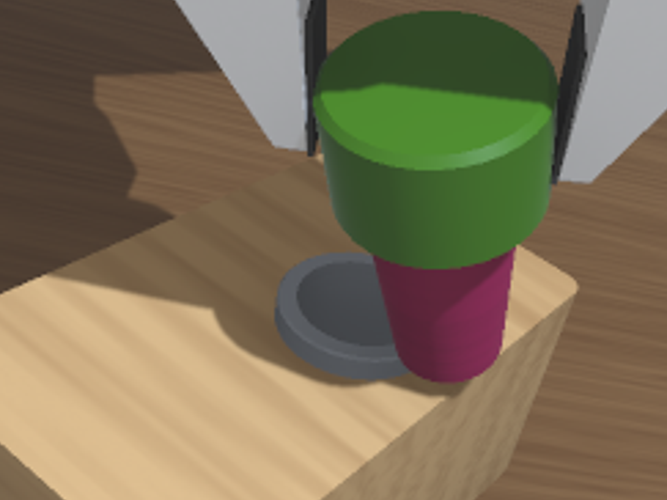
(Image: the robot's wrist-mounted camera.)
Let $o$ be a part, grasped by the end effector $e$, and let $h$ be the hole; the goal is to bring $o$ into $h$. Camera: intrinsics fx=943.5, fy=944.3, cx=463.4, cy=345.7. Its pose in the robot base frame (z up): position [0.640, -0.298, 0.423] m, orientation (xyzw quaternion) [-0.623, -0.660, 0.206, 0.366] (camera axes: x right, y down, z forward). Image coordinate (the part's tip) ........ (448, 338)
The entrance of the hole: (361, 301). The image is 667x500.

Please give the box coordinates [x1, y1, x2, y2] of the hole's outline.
[297, 261, 425, 346]

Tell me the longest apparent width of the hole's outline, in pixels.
130

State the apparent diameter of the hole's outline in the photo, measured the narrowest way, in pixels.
82

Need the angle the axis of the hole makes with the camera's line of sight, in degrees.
51

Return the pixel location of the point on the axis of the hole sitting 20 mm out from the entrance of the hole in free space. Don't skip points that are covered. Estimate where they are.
(384, 193)

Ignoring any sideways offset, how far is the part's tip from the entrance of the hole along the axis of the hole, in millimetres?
3 mm

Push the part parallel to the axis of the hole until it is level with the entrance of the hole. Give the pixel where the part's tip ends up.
(444, 351)

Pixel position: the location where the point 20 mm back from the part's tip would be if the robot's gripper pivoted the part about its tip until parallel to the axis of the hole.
(481, 228)

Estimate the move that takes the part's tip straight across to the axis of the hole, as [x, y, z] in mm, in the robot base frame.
[-8.7, -12.8, 0.0]

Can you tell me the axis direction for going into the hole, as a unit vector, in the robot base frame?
[0.00, 0.00, -1.00]

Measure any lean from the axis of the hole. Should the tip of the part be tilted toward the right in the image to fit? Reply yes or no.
no

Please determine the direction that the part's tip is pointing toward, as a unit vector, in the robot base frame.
[-0.19, 0.25, -0.95]

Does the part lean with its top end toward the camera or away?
toward

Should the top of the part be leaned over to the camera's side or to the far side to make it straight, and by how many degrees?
To the far side, 13 degrees.

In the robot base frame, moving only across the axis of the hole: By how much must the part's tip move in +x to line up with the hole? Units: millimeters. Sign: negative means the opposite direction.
-9

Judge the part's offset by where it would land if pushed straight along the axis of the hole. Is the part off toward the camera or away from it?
toward

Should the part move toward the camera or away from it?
away
